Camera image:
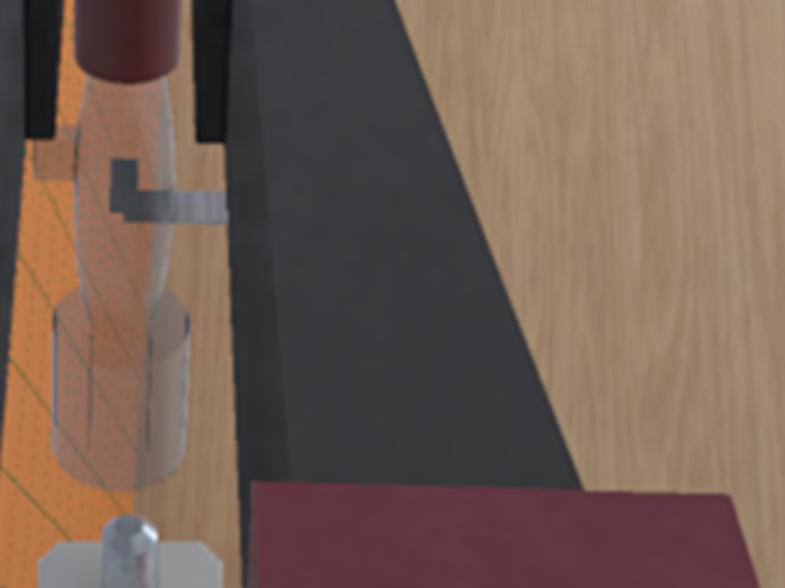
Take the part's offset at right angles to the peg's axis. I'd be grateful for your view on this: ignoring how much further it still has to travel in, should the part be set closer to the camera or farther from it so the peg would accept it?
closer
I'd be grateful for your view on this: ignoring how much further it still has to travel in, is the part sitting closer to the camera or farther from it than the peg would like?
farther
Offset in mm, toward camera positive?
-2.5 mm
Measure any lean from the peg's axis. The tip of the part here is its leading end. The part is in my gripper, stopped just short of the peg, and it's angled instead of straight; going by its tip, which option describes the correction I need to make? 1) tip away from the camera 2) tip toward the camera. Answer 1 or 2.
2
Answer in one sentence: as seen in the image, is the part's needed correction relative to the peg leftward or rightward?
Its needed correction is rightward.
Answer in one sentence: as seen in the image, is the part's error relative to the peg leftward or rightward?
Its error is leftward.
